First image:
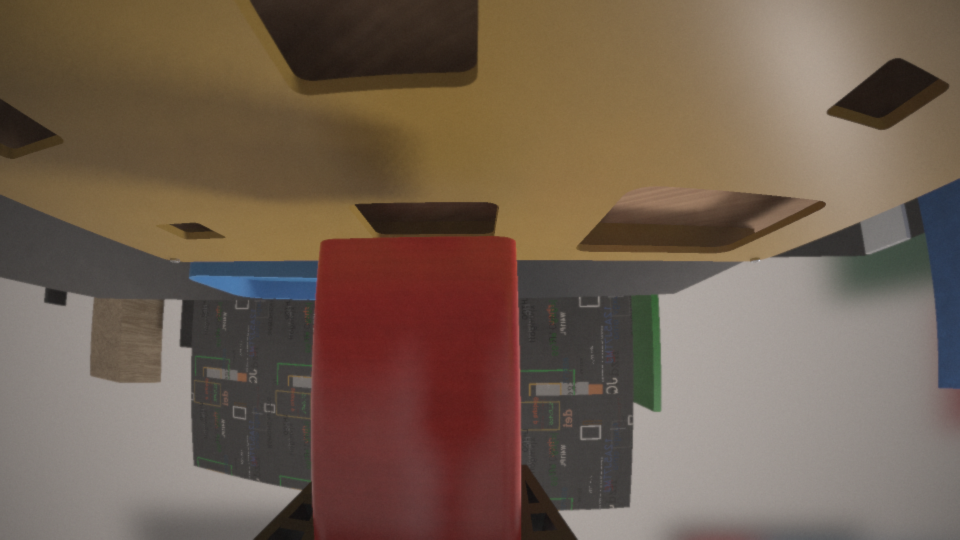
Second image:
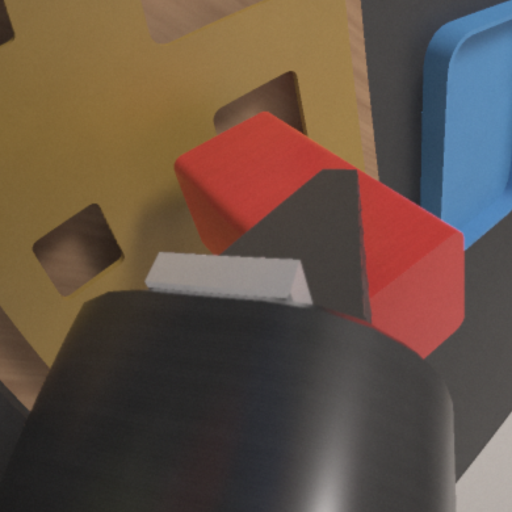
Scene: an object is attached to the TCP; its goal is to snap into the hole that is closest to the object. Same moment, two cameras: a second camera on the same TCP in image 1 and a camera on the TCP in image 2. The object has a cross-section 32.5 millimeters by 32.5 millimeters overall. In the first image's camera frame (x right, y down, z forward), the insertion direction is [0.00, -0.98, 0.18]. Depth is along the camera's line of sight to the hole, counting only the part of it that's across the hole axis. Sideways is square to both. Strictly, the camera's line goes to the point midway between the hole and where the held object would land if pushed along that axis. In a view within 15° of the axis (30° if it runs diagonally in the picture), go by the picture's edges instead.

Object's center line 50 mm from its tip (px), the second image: [343, 268]
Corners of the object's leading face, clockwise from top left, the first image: [314, 239], [517, 236], [504, 284], [362, 285]
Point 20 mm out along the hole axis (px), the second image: [303, 155]
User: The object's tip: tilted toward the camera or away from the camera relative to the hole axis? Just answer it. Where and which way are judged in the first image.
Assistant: Away
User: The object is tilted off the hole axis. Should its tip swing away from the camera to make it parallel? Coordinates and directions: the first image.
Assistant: No
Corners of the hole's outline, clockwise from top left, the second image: [210, 113], [295, 67], [310, 150], [236, 199]
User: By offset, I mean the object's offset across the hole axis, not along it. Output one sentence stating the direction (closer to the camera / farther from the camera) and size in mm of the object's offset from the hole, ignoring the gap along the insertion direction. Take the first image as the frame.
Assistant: The object is 22 mm closer to the camera.
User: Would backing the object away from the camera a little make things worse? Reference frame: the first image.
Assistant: No
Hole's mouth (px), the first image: [428, 224]
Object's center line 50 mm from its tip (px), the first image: [424, 529]
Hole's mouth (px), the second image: [264, 133]
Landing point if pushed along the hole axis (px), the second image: [209, 161]
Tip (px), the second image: [235, 180]
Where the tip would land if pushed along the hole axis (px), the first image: [426, 193]
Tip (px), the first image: [424, 265]
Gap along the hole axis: 15 mm
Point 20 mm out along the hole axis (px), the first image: [427, 306]
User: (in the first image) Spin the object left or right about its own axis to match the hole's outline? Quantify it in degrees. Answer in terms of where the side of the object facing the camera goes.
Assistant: 0°
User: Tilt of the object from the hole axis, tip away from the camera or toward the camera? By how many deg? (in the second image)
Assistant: Away, 3°
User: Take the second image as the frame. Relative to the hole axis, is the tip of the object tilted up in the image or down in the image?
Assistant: Up
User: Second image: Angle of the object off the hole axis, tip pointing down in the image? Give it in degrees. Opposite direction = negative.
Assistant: -3
